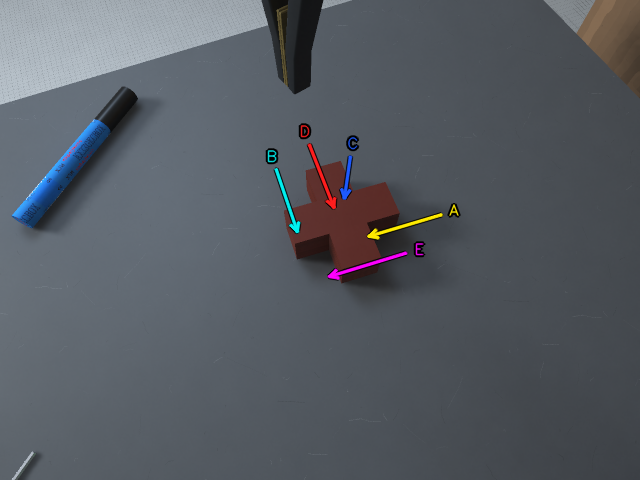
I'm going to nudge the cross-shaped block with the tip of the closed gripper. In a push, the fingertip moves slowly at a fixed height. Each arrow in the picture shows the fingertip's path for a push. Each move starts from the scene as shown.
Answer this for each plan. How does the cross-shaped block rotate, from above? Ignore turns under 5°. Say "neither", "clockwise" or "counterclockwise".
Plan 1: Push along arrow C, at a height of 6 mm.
counterclockwise
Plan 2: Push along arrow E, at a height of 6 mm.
clockwise
